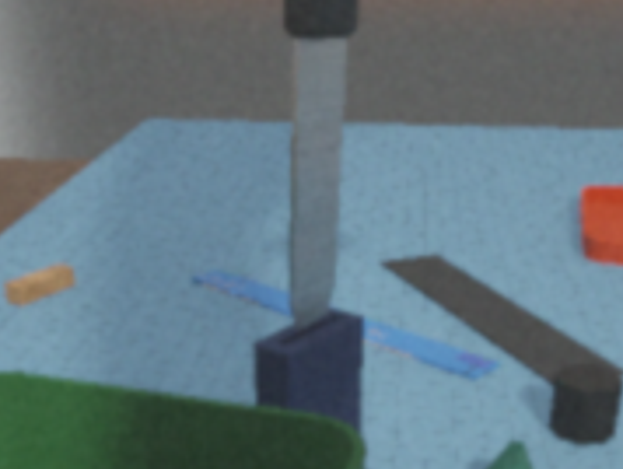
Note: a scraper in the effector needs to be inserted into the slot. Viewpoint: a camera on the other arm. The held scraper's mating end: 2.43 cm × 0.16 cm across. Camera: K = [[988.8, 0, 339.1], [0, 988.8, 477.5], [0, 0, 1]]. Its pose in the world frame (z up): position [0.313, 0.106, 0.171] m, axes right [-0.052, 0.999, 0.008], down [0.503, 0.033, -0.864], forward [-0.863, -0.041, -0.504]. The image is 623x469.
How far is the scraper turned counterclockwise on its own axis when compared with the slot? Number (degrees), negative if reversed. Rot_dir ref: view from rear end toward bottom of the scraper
+7

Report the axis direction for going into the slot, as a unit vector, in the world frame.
[0.00, 0.00, -1.00]

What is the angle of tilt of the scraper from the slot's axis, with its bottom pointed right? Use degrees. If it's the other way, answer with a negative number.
-2

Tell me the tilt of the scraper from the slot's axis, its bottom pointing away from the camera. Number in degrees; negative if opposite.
-3

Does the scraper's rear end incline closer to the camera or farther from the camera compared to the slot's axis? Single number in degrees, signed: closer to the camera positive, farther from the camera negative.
-3

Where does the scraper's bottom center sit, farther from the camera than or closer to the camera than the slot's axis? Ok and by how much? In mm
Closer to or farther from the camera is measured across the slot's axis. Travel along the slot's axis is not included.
Unclear from this view: probably between 1.0 mm farther and 13.0 mm farther. A closer look or another angle would help.

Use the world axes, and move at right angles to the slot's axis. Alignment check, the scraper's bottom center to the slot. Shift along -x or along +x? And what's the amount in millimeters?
Hard to tell from this view: somewhere between 1.0 mm +x and 12.0 mm +x. I'd look again from closer, or from another side.

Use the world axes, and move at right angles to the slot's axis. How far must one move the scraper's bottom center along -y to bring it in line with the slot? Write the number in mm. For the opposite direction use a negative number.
+0.2
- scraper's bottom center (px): (311, 321)
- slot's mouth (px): (310, 329)
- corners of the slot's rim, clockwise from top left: (276, 342), (332, 314), (342, 317), (286, 345)
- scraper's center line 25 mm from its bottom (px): (314, 234)
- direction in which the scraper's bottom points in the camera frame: [-0.04, 0.89, 0.46]
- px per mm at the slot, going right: 3.5
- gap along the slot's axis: 1.2 mm
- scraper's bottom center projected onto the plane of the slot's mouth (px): (311, 325)
